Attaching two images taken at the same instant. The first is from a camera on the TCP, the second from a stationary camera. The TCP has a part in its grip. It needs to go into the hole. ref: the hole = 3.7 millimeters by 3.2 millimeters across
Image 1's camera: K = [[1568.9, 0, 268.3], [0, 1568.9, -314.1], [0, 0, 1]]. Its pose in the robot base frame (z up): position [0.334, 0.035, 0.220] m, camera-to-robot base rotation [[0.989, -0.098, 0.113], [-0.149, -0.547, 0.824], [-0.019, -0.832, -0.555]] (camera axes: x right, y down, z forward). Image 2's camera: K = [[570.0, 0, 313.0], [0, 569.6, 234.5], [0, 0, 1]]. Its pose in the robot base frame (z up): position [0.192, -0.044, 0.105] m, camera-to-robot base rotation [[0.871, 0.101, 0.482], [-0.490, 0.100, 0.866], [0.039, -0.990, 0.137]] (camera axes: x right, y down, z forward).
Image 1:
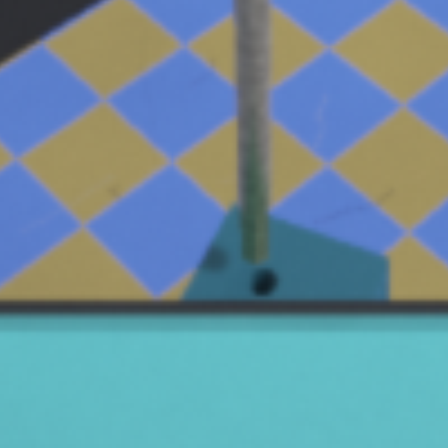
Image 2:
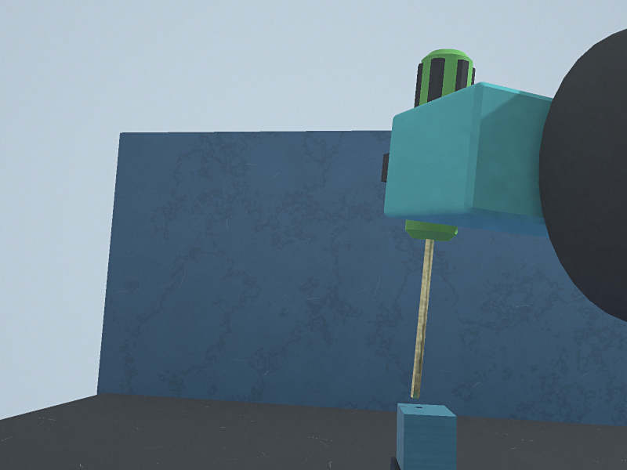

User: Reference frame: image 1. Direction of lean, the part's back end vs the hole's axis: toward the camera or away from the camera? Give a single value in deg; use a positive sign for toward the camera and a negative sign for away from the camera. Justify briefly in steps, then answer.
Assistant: If it were straight, the part would be seen about 36° from end-on
It's seen about 29° from end-on
Its back end leans 36 - 29 = 7° toward the camera, so its tip points away from the camera
Final answer: +7
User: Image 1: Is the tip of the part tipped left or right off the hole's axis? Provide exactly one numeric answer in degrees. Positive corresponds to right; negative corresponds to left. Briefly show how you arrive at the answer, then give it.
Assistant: Tip at (255,252)
30 mm back along its center line: (253,91)
If it were straight, that would be at (247,60)
The difference has a component of 4.4 px right
At about 10.19 px/mm, that's 4.4 / 10.19 = 0.4 mm
Its back end leans asin(0.4 / 30) = 1° that way, so its tip points left
Final answer: -1
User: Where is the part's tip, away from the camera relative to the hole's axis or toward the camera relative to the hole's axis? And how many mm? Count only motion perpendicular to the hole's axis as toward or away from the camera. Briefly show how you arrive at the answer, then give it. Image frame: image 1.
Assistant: Image 1: tip at (255,252), hole at (262,282)
Image 2: tip at (414,397), hole at (418,407)
Let g be the gap along the axis, d the offset away from image 1's camera, and s the offset to the right in image 1
s ≈ -0.7 mm
In image 1 it looks 3.1 mm out along the axis: 0.58 g + 0.81 d = 3.1
In image 2 it looks 3.6 mm out along the axis: 0.99 g + 0.12 d + 0.08 s = 3.6
Solving: g = 3.5 mm, d = 1.3 mm
Final answer: away, 1.3 mm
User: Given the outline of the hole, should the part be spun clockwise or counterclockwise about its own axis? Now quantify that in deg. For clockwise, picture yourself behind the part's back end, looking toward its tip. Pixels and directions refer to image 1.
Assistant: Unclear from this view: probably between 55 deg clockwise and 17 deg clockwise. A closer look or another angle would help.
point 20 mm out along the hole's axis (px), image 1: (258,161)
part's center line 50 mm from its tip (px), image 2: (426,275)
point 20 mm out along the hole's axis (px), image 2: (418,356)
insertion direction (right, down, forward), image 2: [-0.04, 0.99, -0.14]
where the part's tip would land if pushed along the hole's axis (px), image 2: (414,406)
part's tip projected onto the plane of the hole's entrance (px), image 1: (255,272)
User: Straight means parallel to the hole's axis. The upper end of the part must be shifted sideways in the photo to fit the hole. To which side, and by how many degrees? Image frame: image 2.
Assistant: Left, 5°
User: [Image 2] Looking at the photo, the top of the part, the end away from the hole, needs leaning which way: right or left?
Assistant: left
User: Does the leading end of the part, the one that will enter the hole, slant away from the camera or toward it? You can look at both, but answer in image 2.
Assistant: away
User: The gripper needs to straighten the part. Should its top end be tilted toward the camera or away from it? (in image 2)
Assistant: away
